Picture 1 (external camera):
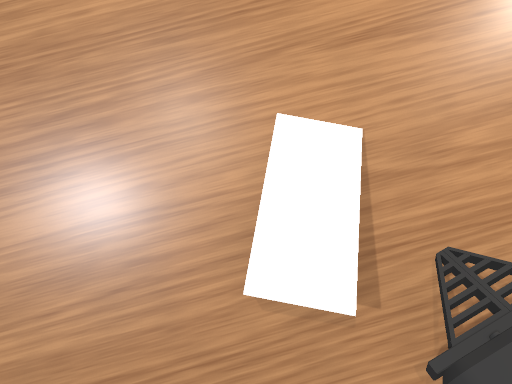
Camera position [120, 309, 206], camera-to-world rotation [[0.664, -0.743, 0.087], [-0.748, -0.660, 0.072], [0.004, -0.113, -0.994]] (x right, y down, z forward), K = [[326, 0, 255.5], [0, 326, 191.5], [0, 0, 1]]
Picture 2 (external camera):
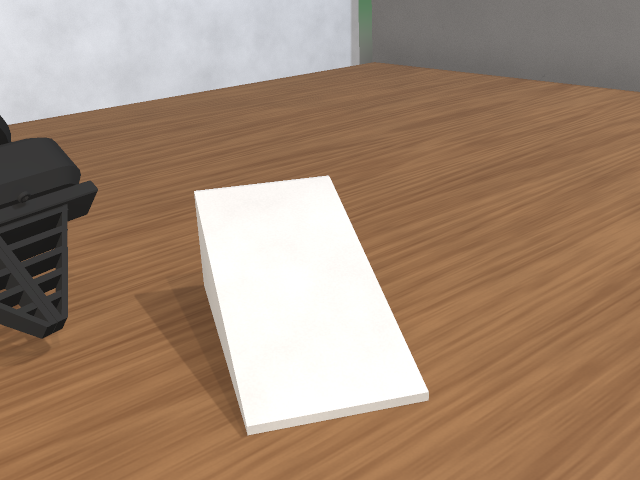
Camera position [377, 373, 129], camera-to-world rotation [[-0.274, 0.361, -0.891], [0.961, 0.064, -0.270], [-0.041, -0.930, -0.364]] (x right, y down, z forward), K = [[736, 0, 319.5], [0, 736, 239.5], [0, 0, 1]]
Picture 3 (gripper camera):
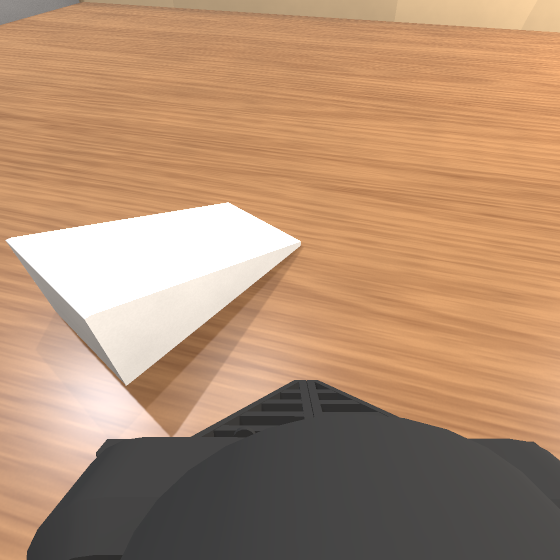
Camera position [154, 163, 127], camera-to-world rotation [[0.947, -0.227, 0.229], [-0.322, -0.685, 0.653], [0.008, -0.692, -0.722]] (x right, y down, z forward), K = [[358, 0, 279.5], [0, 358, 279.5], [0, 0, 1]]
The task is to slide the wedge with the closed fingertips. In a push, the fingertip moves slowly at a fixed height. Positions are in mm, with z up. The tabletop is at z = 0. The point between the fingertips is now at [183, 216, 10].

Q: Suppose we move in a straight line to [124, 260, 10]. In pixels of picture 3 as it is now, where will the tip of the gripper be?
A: [124, 335]

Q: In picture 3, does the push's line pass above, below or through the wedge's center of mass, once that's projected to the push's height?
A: Below it

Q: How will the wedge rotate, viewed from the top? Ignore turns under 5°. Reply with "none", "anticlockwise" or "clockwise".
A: clockwise

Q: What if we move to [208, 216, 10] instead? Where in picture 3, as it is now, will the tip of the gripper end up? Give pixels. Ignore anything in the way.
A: [370, 369]

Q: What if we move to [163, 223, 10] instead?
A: [246, 389]
